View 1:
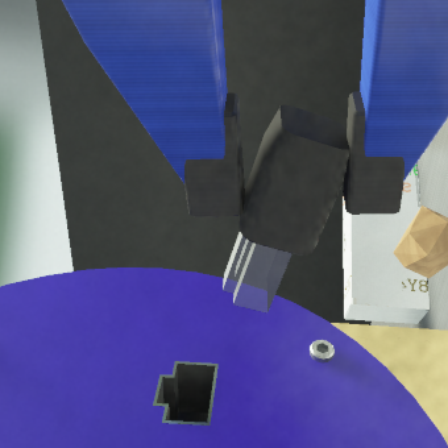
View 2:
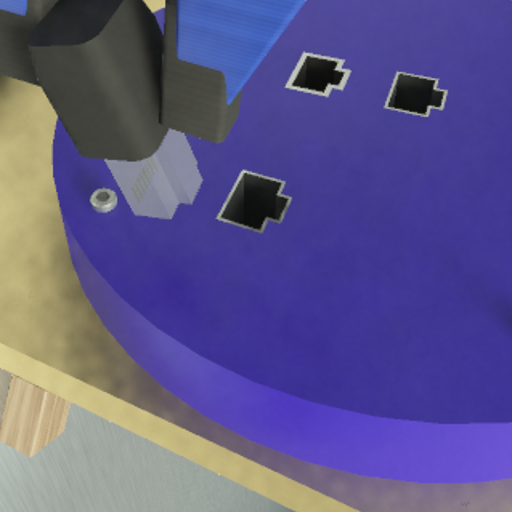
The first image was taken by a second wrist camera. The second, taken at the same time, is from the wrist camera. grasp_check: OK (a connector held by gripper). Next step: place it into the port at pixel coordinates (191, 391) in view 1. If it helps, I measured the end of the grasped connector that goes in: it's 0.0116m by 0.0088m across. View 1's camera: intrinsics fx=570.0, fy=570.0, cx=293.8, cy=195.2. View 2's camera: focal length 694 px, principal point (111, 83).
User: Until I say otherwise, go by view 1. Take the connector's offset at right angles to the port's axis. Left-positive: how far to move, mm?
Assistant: 10.4 mm

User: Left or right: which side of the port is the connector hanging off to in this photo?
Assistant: right

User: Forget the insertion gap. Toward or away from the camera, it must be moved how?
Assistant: Toward the camera

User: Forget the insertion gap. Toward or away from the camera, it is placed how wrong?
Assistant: Too far away from the camera

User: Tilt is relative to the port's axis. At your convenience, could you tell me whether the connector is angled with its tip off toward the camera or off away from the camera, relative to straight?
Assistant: Toward

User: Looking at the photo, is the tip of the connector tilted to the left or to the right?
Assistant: To the left.

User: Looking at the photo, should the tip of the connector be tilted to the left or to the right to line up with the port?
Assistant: To the right.
